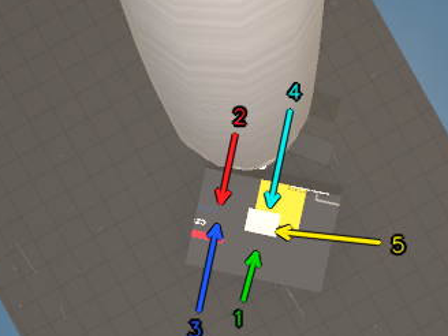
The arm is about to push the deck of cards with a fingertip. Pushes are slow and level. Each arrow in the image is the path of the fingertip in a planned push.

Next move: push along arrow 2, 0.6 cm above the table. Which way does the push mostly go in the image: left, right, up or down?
down

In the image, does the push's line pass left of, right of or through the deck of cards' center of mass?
Left of it

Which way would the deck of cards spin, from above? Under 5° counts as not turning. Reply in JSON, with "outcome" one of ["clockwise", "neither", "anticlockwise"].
{"outcome": "anticlockwise"}
